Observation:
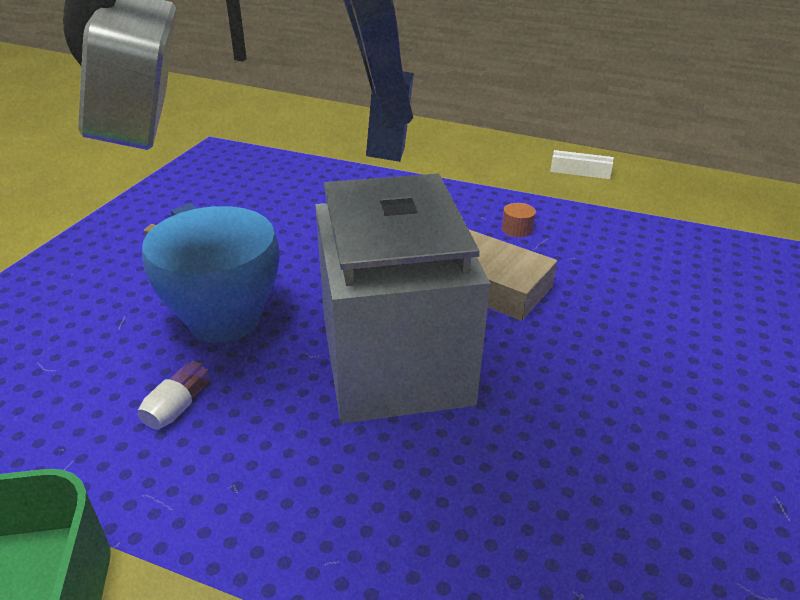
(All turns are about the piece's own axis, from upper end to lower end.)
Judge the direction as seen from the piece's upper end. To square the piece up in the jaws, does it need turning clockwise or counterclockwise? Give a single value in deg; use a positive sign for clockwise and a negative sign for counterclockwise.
-18

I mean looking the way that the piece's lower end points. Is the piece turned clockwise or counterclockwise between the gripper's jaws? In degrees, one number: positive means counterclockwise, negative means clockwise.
-18

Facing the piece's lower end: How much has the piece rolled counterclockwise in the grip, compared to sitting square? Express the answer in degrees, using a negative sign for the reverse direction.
18

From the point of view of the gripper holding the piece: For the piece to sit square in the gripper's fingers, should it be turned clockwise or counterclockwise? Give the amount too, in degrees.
18° counterclockwise
